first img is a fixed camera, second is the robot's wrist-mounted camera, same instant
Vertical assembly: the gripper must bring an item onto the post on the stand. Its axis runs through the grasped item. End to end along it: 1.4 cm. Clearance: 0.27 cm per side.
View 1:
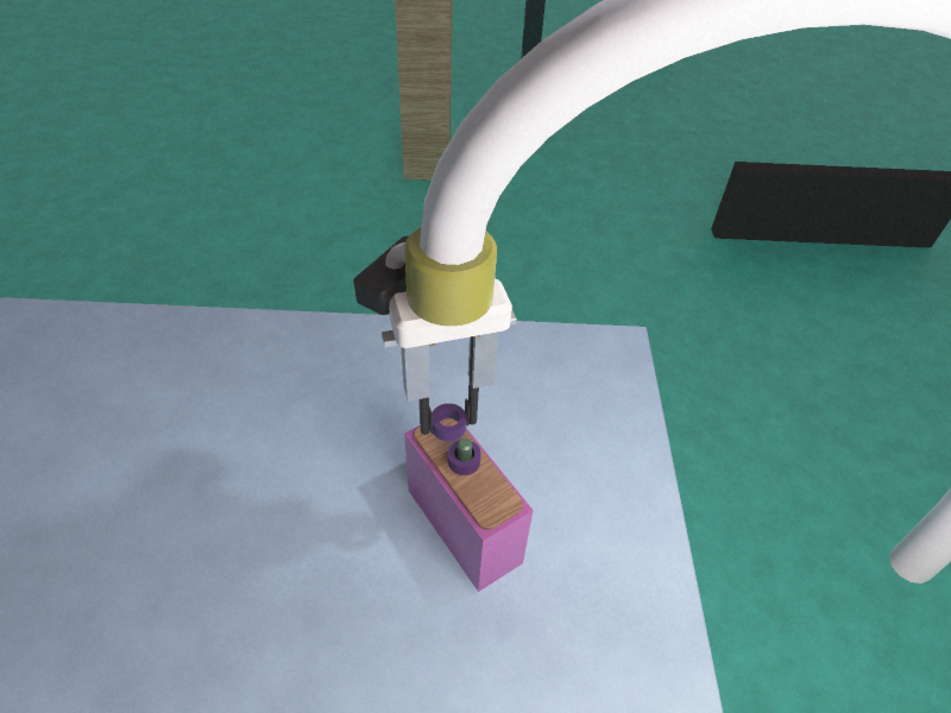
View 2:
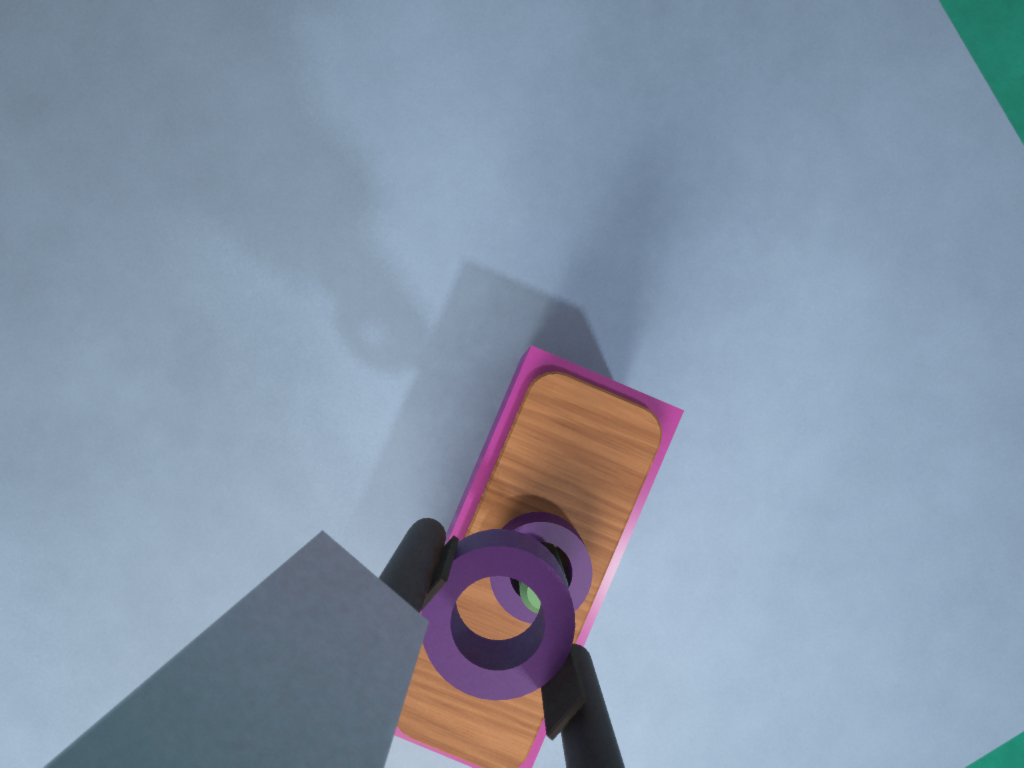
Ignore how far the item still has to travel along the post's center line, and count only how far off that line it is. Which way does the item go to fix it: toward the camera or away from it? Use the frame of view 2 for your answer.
Away from the camera, 11.0 mm.

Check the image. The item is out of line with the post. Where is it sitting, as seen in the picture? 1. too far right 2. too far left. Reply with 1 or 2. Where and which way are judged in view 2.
2

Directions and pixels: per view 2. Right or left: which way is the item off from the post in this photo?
It's off to the left.

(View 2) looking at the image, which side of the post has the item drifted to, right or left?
left
